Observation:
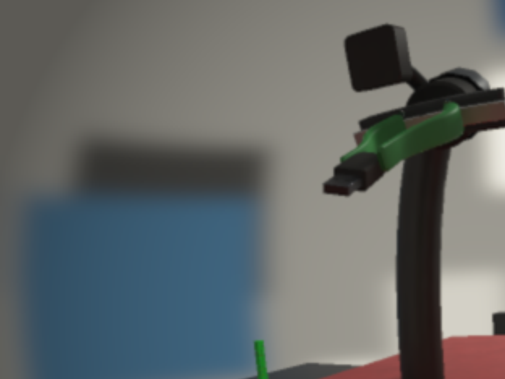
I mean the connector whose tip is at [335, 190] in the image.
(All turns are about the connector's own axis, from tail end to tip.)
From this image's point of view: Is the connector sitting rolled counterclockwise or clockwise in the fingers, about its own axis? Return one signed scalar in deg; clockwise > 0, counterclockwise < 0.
19.0
